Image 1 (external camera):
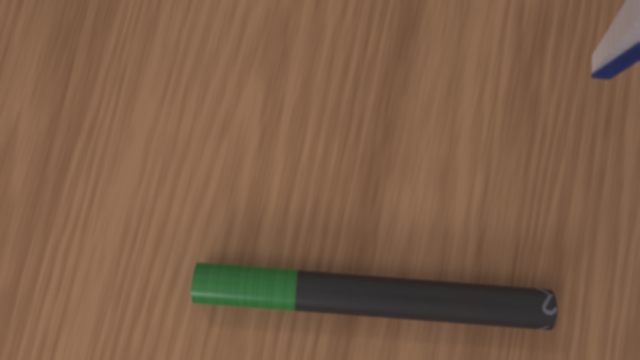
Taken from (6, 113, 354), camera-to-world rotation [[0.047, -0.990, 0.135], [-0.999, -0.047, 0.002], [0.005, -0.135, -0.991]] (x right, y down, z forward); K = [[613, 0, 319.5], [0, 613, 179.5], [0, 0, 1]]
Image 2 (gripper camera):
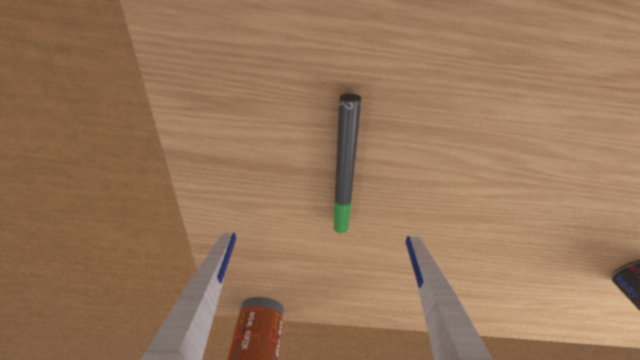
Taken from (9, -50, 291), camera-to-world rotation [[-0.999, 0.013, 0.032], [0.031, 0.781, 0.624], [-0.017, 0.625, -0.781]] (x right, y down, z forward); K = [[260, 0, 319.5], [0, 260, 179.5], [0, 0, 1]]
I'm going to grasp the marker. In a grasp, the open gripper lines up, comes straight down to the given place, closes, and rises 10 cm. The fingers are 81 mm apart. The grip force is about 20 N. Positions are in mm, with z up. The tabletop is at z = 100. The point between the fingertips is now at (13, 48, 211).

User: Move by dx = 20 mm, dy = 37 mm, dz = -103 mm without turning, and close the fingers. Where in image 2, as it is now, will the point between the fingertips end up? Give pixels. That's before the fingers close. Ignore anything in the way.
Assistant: (301, 170)

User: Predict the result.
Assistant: A finger hits the marker on the way in.
